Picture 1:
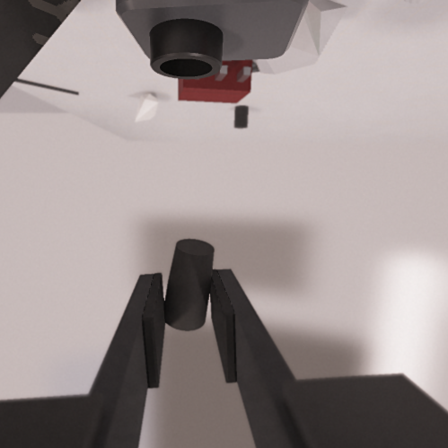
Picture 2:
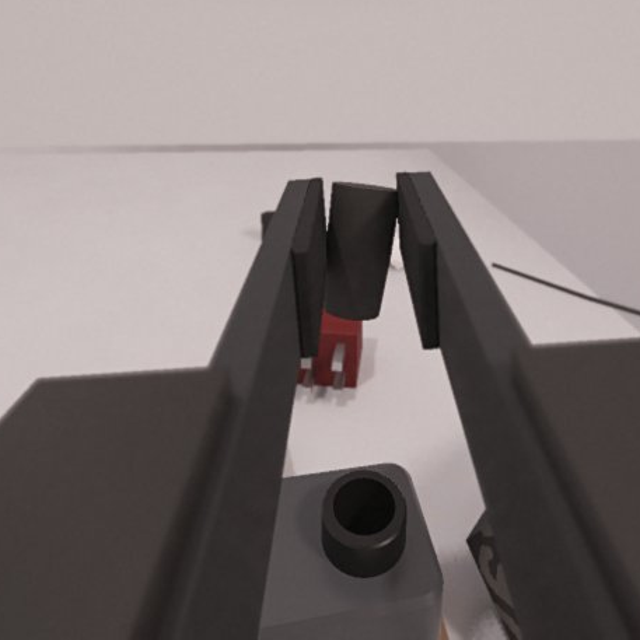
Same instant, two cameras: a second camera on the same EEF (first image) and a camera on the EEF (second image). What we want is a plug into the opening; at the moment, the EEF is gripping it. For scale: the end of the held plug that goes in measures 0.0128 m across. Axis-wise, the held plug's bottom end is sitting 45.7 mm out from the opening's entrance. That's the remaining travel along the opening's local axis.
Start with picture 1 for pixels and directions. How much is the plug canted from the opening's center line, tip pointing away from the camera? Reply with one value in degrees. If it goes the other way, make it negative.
-13
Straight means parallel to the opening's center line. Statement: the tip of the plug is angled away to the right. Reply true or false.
true
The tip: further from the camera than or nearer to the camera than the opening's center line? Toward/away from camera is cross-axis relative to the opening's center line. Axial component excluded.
Nearer
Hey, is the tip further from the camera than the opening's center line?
No
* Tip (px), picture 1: (195, 246)
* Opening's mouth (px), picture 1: (185, 68)
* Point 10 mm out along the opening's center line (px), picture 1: (185, 110)
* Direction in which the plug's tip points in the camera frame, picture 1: [0.13, -0.90, -0.41]
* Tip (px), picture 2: (351, 310)
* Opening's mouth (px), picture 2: (364, 504)
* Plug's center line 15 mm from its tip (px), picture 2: (361, 232)
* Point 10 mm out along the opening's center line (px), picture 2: (364, 464)
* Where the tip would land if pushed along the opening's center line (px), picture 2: (349, 509)
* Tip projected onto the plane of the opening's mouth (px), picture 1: (198, 67)
